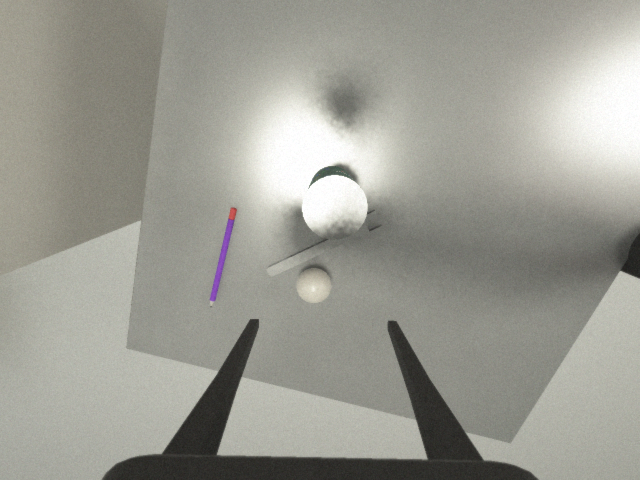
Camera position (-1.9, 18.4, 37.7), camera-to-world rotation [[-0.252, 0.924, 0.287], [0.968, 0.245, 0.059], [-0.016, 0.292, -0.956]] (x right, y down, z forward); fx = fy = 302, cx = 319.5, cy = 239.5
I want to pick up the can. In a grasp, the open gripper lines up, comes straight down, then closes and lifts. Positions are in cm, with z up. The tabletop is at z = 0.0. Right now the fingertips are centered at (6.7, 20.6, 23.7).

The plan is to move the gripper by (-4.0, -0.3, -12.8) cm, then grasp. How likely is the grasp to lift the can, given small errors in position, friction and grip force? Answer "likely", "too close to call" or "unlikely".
likely

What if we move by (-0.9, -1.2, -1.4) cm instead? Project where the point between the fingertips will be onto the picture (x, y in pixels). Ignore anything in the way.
(307, 291)
